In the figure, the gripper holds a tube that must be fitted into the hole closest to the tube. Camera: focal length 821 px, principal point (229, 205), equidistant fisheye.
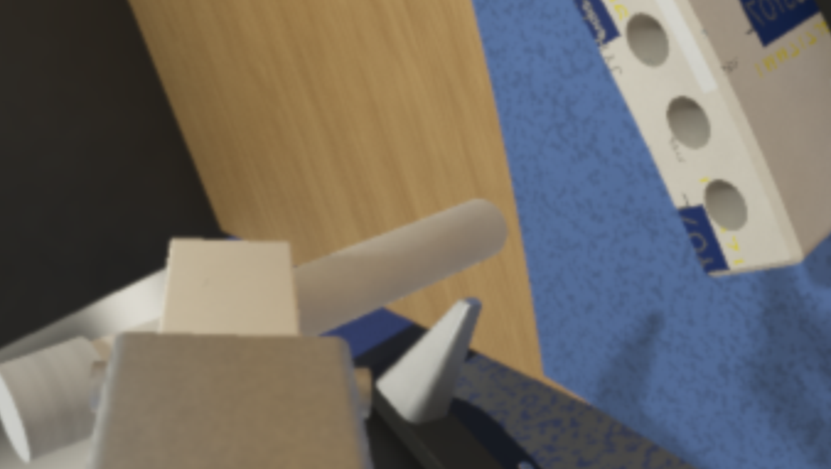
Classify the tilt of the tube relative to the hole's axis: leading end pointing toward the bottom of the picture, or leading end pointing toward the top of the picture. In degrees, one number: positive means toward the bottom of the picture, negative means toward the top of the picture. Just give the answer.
4
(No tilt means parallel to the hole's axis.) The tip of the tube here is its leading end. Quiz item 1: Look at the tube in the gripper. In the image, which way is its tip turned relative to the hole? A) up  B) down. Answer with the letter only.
B
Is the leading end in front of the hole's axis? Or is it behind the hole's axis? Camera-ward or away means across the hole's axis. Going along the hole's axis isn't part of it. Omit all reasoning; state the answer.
Behind
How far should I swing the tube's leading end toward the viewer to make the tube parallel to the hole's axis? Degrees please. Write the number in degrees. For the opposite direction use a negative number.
16
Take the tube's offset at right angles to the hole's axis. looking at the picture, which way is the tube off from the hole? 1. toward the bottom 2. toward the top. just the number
2
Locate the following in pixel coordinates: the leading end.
(486, 226)
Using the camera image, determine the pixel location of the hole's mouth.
(688, 122)
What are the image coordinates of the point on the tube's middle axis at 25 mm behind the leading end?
(389, 267)
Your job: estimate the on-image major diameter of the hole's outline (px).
57
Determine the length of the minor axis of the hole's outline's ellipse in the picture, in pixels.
39
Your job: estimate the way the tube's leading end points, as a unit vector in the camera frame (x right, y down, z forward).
[0.83, -0.26, 0.49]
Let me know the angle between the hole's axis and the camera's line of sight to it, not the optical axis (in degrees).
44
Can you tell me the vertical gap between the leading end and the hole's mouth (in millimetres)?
57.5
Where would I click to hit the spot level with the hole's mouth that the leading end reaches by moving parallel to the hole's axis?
(675, 112)
